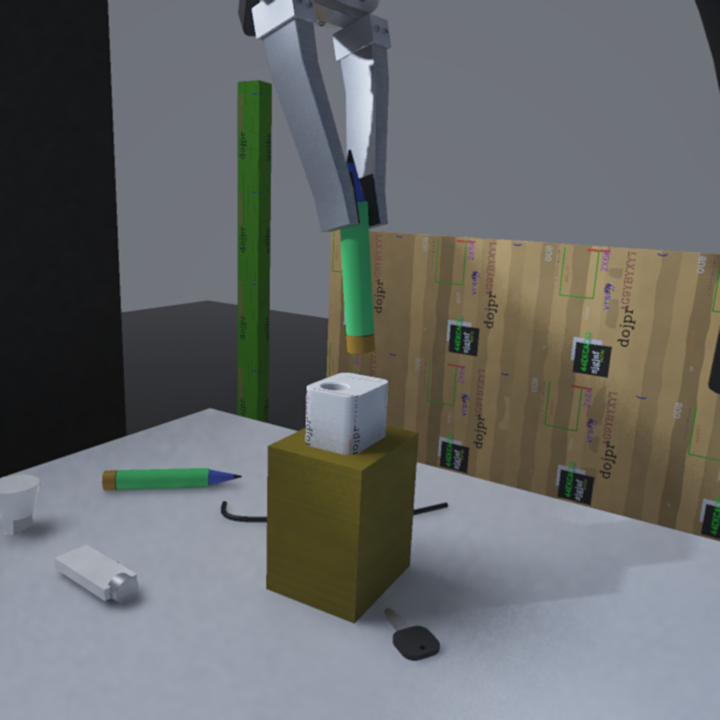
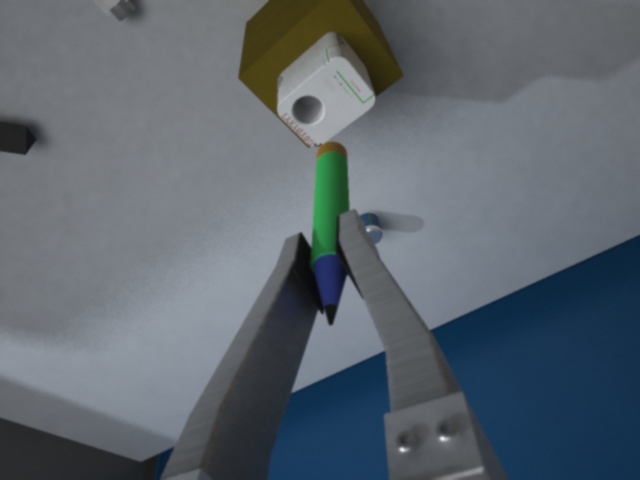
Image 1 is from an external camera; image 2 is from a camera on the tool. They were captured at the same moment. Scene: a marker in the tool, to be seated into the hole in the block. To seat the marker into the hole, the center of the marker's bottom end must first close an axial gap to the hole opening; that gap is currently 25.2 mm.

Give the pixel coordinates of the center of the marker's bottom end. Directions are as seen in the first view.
[361, 352]

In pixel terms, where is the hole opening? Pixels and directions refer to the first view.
[334, 386]

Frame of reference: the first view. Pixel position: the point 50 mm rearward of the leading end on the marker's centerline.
[356, 271]

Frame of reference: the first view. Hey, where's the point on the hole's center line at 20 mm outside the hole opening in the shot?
[335, 355]

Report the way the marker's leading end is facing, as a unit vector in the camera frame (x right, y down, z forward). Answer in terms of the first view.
[0.06, 0.97, 0.23]

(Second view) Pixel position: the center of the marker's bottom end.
[331, 154]

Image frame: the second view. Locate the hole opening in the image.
[308, 111]

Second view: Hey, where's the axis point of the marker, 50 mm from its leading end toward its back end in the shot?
[331, 207]

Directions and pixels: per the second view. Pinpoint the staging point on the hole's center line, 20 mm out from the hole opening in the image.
[310, 128]

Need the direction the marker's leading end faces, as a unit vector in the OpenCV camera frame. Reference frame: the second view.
[0.02, -0.66, 0.75]

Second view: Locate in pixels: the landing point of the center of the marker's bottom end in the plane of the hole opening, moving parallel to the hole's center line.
[328, 131]

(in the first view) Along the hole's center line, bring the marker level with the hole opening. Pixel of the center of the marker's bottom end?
[359, 390]

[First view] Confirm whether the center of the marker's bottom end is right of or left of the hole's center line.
right

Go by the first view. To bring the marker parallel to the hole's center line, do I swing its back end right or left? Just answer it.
right

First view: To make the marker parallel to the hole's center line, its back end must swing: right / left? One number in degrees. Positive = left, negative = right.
-6

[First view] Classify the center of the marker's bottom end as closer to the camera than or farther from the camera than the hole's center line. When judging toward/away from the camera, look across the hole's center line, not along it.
closer

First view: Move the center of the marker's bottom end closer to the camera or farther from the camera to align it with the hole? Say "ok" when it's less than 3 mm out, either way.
farther
